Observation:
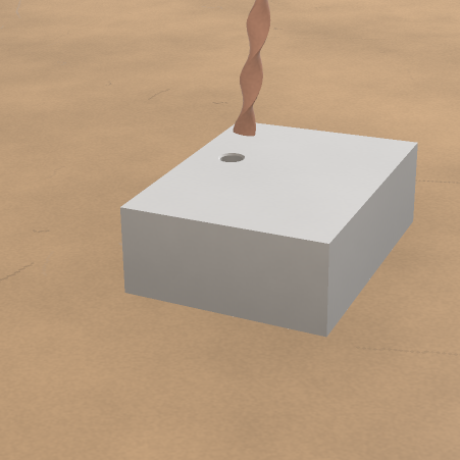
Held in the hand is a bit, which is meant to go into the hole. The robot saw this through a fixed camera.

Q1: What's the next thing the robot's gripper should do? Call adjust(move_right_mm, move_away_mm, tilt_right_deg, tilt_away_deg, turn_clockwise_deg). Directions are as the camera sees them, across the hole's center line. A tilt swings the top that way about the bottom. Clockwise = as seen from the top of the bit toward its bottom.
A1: adjust(-2.6, 2.5, -7, 7, 0)
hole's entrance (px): (231, 157)
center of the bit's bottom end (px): (244, 133)
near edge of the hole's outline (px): (231, 161)
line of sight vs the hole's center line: 69.7°
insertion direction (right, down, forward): [0.06, 0.92, 0.38]
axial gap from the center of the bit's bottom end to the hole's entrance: 6 mm
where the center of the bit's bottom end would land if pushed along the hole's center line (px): (244, 161)
